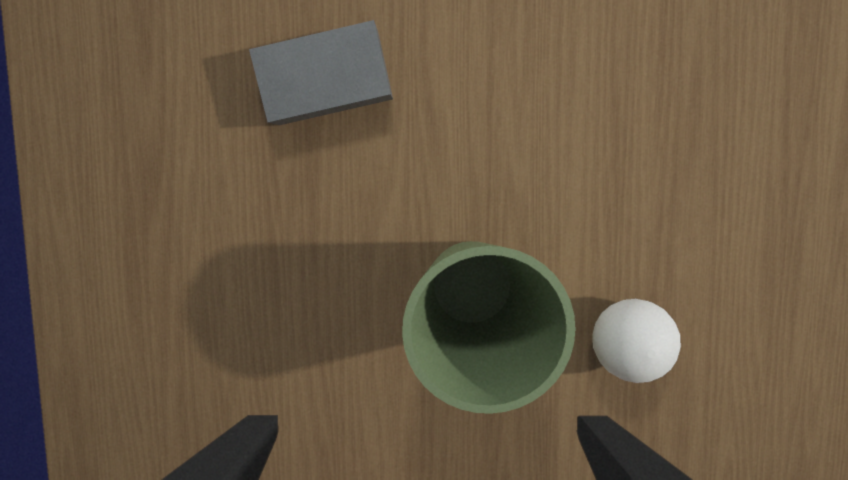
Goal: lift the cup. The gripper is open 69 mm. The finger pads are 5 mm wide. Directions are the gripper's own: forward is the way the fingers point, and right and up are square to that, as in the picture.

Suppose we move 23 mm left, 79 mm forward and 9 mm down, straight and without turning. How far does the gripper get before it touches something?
All the way
